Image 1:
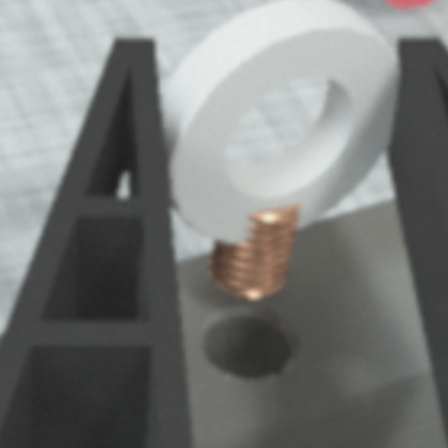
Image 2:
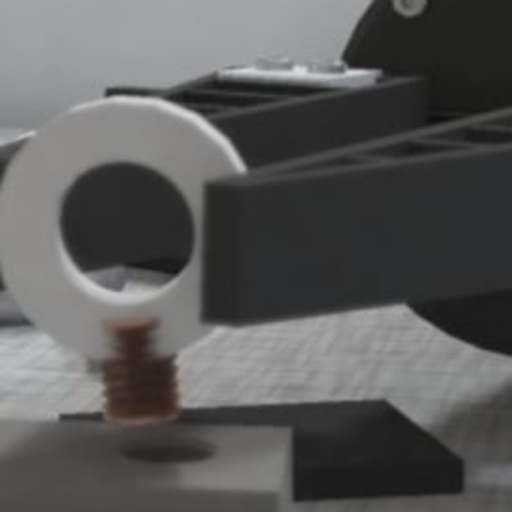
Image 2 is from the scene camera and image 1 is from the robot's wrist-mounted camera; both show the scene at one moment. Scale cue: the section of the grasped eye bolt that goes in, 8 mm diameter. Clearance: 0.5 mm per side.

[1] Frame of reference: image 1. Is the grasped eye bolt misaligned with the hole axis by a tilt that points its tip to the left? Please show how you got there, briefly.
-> Tip at (246, 273)
30 mm back along its center line: (297, 24)
If it were straight, that would be at (278, 32)
The difference has a component of 18.1 px to the right
At about 11.04 px/mm, that's 18.1 / 11.04 = 1.6 mm
Its back end leans asin(1.6 / 30) = 3° that way, so its tip points to the left
Answer: yes

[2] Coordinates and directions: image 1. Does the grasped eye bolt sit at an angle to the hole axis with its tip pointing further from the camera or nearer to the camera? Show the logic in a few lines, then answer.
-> If it were straight, the grasped eye bolt would be seen about 48° from end-on
It's seen about 51° from end-on
Its back end leans 51 - 48 = 3° further from the camera, so its tip points nearer to the camera
Answer: nearer

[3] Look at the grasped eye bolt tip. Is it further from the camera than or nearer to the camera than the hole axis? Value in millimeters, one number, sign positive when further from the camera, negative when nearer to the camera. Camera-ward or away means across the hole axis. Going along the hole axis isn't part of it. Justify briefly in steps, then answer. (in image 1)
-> Image 1: tip at (246, 273), hole at (247, 341)
Image 2: tip at (143, 415), hole at (168, 449)
Let g be the gap along the axis, d the offset away from image 1's camera, and s the offset to the right in image 1
s ≈ -1.1 mm
In image 1 it looks 6.8 mm out along the axis: 0.72 g + 0.7 d = 6.8
In image 2 it looks 3.3 mm out along the axis: 0.96 g - 0.2 d + 0.17 s = 3.3
Solving: g = 4.7 mm, d = 4.9 mm
Answer: 4.9
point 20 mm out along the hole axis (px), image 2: (166, 254)
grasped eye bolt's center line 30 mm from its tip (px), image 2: (115, 113)
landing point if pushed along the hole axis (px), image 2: (143, 461)
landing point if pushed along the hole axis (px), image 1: (241, 306)

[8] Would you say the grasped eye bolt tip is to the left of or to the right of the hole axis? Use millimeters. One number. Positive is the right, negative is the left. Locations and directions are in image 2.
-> -2.5

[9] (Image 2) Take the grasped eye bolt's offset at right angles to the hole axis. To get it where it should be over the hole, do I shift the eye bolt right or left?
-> right
